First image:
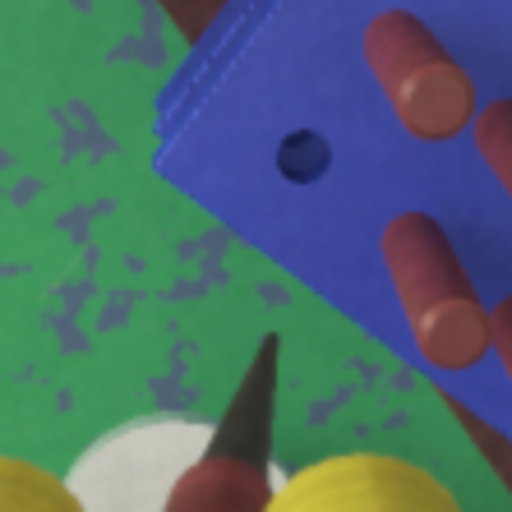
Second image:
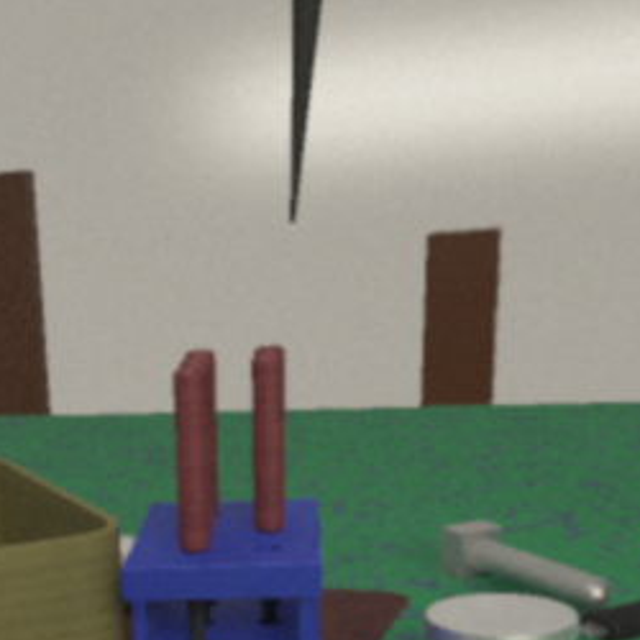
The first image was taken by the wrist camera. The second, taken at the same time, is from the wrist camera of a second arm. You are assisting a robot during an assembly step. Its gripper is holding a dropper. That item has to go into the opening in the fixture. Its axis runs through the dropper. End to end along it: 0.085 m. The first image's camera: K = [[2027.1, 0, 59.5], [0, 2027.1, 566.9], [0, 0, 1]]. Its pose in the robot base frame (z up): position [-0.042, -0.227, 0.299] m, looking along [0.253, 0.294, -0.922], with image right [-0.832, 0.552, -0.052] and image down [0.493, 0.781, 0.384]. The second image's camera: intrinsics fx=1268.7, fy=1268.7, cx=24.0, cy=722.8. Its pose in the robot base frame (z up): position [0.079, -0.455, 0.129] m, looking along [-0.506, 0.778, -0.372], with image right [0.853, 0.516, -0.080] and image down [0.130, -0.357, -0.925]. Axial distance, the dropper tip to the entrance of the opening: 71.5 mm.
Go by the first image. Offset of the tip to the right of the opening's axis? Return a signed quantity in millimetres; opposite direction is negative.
-7
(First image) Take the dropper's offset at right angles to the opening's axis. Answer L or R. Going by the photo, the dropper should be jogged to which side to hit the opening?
R
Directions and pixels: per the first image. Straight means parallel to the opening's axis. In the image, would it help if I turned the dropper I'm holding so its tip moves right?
No
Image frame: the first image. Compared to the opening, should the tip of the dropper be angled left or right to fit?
Left.
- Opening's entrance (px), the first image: (303, 157)
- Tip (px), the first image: (272, 337)
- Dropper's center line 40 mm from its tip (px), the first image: (228, 490)
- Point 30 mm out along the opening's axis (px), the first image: (320, 212)
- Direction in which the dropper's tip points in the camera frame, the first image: [0.18, -0.38, 0.91]
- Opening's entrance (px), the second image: (267, 548)
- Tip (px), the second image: (292, 222)
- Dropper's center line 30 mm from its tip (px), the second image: (303, 62)
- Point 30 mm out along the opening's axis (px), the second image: (266, 419)
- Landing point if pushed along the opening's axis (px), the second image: (292, 552)
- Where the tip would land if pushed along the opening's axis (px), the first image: (246, 174)
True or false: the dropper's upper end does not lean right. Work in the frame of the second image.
false
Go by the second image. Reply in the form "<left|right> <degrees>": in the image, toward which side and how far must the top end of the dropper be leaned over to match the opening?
left 4
